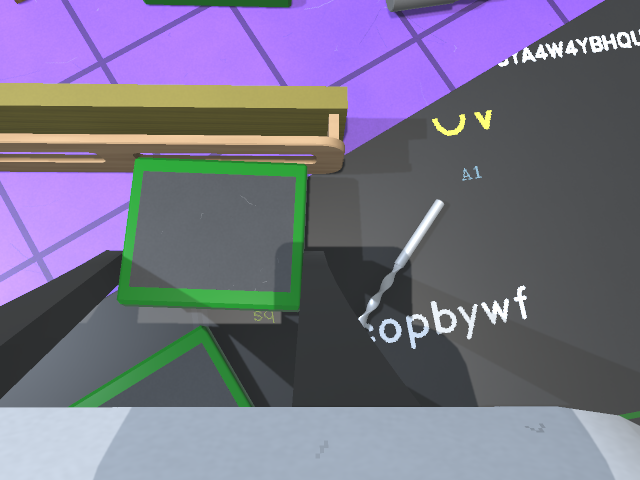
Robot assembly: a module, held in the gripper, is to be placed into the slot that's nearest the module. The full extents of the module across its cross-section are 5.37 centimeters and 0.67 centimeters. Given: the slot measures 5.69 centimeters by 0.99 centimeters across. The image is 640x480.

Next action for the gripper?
Tilt the module's tail end 2.6° right and 4.7° farther from the camera, pivoting on its leading end. Then guide it straight in.
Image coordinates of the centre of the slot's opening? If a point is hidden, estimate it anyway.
[226, 158]
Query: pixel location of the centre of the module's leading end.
[222, 163]
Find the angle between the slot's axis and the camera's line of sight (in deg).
72.3°
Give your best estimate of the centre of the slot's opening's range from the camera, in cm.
18.3 cm
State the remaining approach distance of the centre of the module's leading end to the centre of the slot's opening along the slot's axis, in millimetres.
1.2 mm
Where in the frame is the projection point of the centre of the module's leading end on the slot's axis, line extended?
[226, 162]
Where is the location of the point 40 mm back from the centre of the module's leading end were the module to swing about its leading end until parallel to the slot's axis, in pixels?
[218, 289]
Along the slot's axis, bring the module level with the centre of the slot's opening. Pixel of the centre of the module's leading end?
[223, 159]
